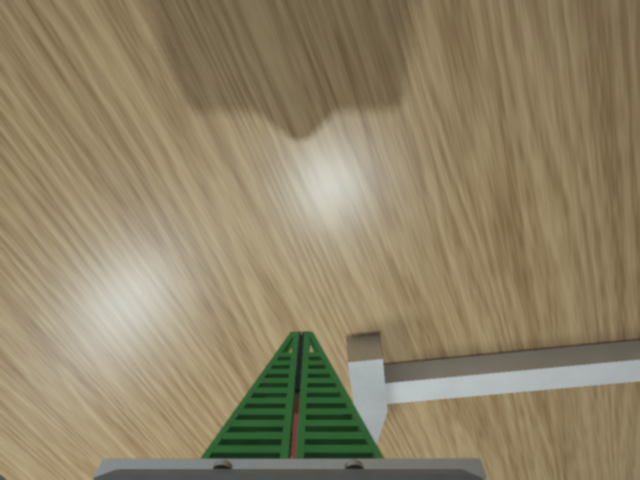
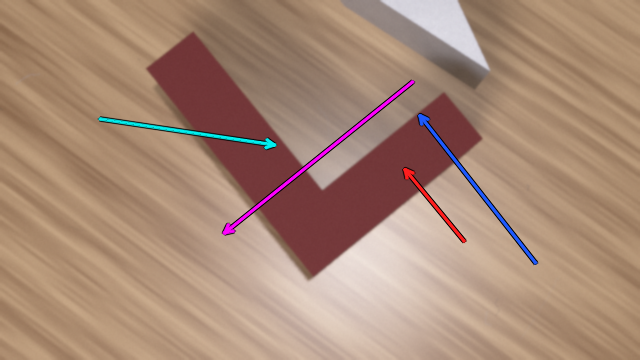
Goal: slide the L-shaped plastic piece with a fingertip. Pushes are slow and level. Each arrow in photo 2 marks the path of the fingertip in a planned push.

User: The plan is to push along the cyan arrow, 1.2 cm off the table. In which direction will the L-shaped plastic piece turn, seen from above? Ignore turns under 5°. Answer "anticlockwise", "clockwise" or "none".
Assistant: clockwise
